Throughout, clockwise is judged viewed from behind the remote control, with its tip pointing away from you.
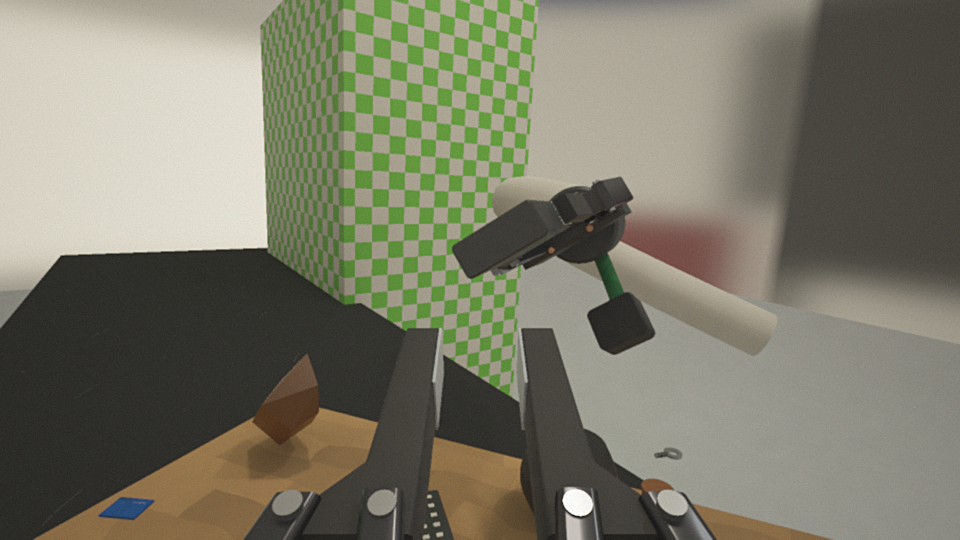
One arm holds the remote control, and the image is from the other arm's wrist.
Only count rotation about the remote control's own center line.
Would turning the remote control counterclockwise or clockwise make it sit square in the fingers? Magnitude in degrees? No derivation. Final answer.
0°
